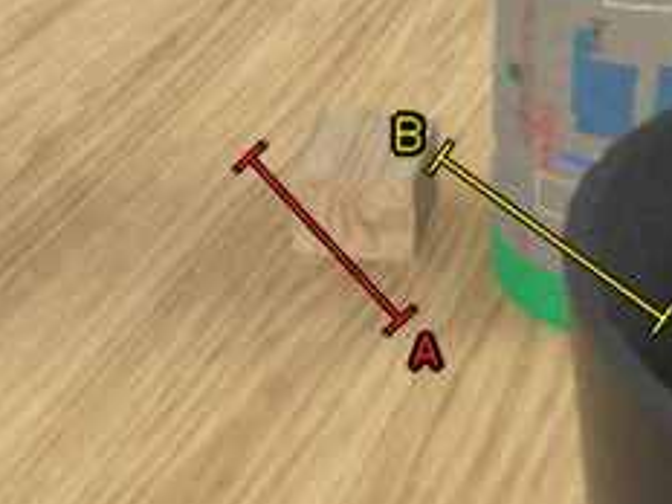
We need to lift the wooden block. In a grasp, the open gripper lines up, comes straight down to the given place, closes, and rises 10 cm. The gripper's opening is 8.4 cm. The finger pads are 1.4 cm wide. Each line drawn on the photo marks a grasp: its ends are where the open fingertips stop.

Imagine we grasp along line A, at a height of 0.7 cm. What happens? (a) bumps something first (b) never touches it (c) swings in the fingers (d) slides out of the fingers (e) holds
d
